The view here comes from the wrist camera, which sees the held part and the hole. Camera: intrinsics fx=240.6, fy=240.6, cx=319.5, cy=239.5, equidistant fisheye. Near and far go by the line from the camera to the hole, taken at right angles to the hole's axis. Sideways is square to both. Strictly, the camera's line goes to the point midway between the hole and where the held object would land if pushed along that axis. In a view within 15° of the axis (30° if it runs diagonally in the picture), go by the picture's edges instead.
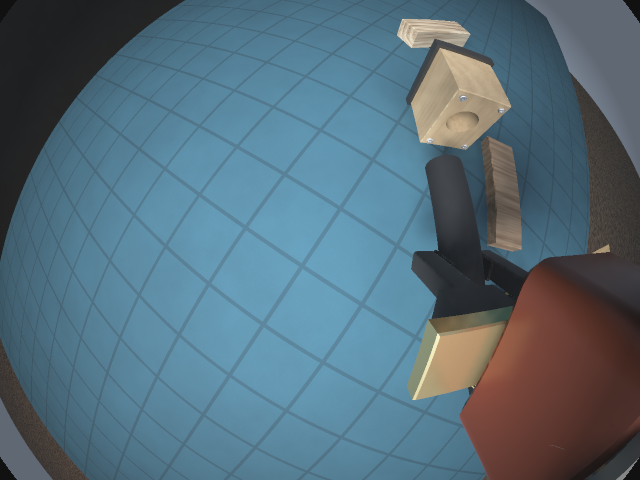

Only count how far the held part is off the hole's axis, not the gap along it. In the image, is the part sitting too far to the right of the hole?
No

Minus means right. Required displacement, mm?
-18.7 mm

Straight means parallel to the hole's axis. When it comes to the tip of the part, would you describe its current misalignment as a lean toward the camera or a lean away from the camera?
Away

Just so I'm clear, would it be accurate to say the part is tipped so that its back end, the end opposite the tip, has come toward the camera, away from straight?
Yes

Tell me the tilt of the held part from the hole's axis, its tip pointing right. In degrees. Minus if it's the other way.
-3

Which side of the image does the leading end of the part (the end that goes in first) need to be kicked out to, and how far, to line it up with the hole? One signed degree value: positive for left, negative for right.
-3°
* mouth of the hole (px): (462, 122)
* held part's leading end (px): (443, 166)
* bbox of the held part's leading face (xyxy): [425, 154, 461, 176]
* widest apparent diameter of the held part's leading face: 37 px
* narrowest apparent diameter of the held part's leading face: 20 px
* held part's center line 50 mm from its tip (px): (460, 254)
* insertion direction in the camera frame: [0.00, -0.99, 0.17]
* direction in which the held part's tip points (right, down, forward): [0.01, -0.96, 0.29]
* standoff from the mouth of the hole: 35.3 mm
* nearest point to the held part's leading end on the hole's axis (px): (475, 170)
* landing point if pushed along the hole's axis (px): (431, 116)
